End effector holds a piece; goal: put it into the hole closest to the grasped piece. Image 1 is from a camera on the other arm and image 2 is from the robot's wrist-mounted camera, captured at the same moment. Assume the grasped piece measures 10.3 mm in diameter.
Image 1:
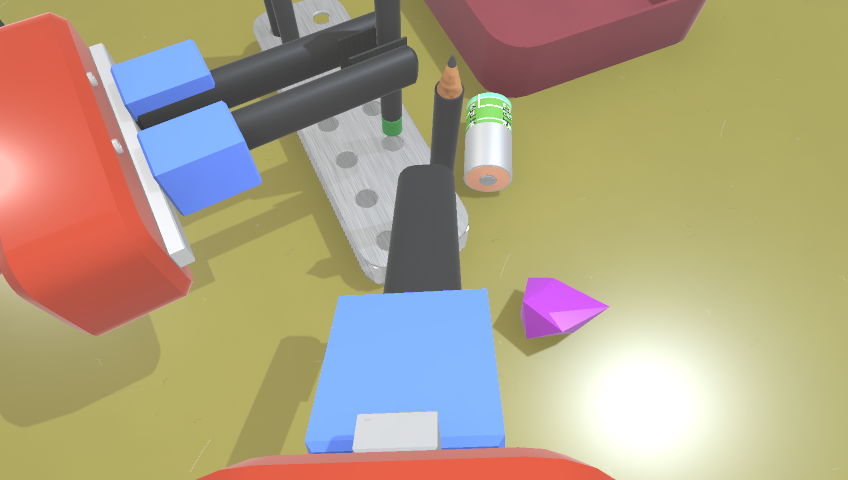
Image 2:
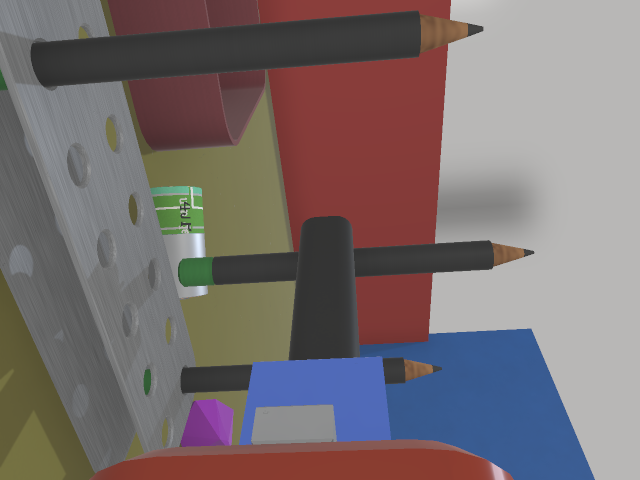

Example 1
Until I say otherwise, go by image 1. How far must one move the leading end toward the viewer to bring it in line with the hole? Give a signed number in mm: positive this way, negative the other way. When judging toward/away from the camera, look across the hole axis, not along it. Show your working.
Image 1: leading end at (392, 130), hole at (392, 142)
Image 2: leading end at (181, 272), hole at (154, 274)
Let g be the gap along the axis, d the offset away from image 1's camera, and s the offset to the right in image 1
s ≈ 0.0 mm
In image 1 it looks 6.1 mm out along the axis: 0.62 g + 0.79 d = 6.1
In image 2 it looks 9.2 mm out along the axis: 0.93 g - 0.06 d + 0.35 s = 9.2
Solving: g = 9.9 mm, d = 0.0 mm
Final answer: 0.0
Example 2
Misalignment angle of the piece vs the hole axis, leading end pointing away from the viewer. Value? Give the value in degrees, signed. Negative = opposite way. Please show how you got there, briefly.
If it were straight, the piece would be seen about 39° from end-on
It's seen about 39° from end-on
Its rear end leans 39 - 39 = 0°
Final answer: 0
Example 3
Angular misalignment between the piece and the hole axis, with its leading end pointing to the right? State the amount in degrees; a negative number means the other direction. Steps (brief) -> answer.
Leading end at (392, 130)
50 mm back along its center line: (389, 55)
If it were straight, that would be at (389, 55)
The difference has a component of 0.1 px to the left
At about 2.3 px/mm, that's 0.1 / 2.3 = 0.0 mm
Its rear end leans asin(0.0 / 50) = 0° that way
Final answer: 0
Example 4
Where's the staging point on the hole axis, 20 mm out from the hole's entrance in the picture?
(391, 116)
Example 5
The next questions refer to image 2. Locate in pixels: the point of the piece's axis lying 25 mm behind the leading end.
(249, 268)
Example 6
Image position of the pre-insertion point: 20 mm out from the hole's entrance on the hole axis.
(209, 271)
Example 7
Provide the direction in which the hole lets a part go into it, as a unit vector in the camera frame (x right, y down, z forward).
[-1.00, 0.06, 0.06]
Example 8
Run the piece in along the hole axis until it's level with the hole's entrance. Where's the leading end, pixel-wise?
(154, 274)
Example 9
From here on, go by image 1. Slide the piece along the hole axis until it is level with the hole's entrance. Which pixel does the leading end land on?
(392, 142)
